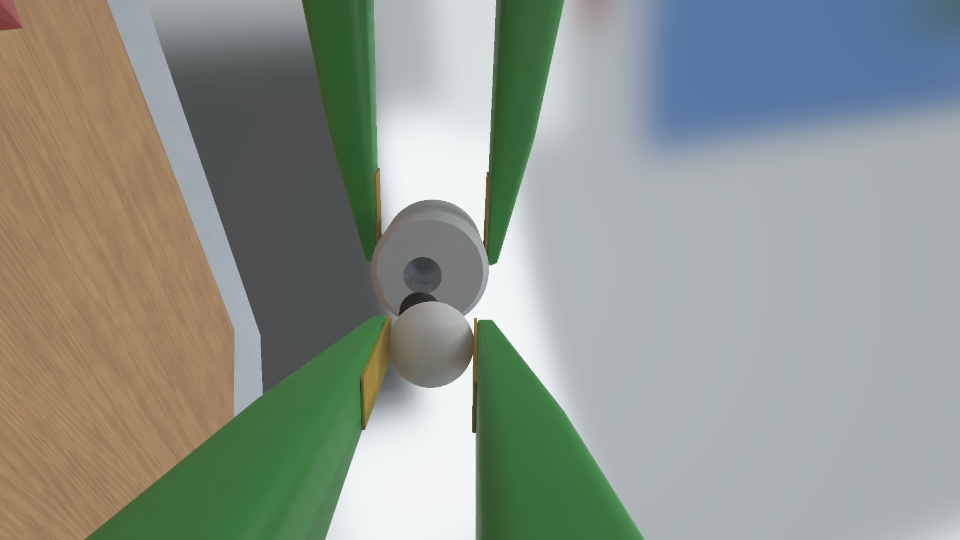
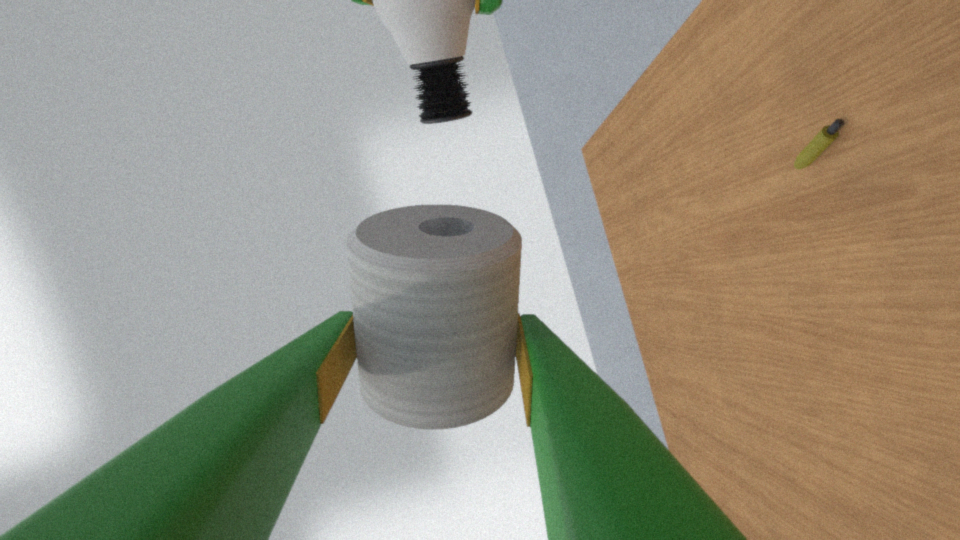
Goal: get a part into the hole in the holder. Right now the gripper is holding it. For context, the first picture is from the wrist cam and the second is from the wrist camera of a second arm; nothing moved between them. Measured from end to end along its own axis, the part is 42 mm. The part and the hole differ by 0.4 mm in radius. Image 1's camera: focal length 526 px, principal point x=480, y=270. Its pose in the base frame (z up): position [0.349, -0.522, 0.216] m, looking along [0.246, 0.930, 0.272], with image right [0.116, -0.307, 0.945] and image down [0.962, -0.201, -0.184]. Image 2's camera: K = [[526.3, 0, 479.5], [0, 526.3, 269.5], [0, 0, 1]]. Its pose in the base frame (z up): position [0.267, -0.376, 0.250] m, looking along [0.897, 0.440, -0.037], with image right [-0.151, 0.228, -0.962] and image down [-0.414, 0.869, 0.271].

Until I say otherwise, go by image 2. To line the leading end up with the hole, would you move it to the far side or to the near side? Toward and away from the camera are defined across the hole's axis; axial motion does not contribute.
near side
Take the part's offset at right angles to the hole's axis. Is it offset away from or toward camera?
Away
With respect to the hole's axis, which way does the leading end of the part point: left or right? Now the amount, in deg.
10° right
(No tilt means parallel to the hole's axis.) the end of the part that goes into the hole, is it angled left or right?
right
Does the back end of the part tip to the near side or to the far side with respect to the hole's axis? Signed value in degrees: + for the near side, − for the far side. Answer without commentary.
-2
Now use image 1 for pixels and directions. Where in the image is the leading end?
x=419, y=310
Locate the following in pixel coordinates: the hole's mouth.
x=422, y=275
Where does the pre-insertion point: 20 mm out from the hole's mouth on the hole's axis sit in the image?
x=420, y=290
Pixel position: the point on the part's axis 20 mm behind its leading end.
x=427, y=332
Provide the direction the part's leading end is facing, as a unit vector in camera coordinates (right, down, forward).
[-0.23, -0.26, 0.94]
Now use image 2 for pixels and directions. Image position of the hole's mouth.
x=446, y=226
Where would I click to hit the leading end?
x=446, y=118
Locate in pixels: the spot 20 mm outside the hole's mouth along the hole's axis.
x=445, y=150
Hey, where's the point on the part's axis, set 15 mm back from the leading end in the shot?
x=435, y=55
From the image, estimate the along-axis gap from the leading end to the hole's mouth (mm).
27.1
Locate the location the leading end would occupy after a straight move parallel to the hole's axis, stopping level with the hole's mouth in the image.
x=447, y=220
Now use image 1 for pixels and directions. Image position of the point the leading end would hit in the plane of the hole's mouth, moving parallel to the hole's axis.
x=422, y=288
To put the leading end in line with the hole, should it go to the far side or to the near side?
near side
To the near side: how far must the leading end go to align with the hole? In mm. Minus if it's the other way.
+4.9
